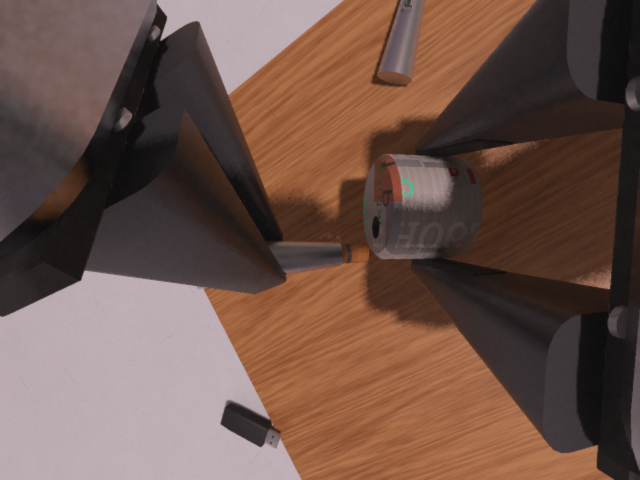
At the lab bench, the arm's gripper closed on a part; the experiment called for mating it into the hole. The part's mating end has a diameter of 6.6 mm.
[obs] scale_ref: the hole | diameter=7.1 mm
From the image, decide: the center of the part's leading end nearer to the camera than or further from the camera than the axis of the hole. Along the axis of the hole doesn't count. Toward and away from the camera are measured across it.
Further
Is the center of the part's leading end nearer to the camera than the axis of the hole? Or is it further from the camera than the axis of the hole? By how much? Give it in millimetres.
9.4 mm further
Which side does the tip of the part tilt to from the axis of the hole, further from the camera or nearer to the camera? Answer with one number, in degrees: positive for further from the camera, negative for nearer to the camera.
1.3
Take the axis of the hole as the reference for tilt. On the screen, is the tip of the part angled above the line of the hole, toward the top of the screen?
Yes
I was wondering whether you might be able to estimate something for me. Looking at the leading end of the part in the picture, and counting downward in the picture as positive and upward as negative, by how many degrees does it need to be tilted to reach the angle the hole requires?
+3.4°
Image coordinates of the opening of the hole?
x=375, y=227
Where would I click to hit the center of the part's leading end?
x=366, y=252
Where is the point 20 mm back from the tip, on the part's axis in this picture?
x=308, y=256
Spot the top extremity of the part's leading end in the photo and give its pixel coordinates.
x=365, y=242
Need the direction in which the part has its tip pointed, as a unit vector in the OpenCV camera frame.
[0.98, -0.06, 0.20]
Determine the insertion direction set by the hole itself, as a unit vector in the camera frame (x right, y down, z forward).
[0.98, 0.00, 0.18]
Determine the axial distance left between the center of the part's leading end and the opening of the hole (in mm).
0.3
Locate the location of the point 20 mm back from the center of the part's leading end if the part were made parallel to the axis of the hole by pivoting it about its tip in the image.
x=308, y=252
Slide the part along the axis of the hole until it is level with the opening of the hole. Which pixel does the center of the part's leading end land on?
x=366, y=252
